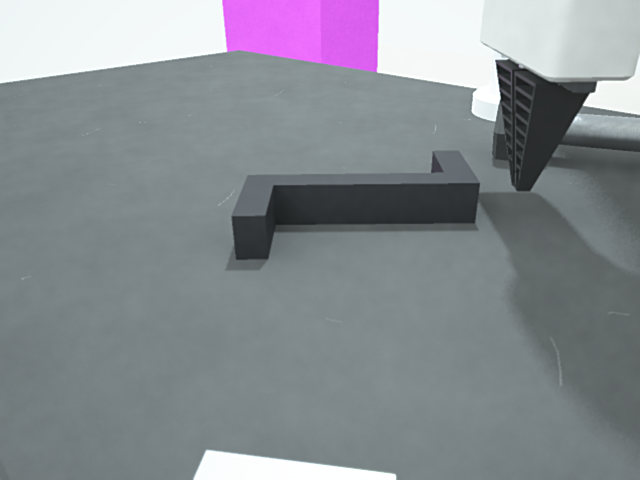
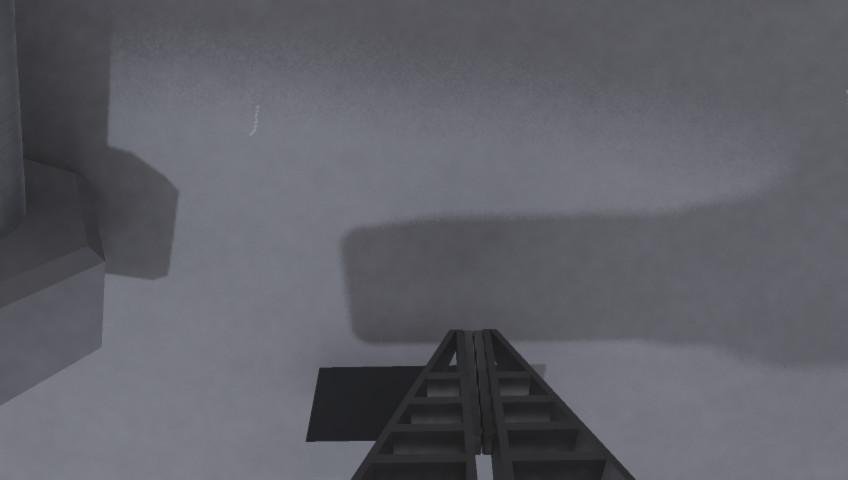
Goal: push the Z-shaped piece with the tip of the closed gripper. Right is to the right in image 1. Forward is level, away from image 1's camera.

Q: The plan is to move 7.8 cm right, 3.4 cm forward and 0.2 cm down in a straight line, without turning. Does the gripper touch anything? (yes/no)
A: no
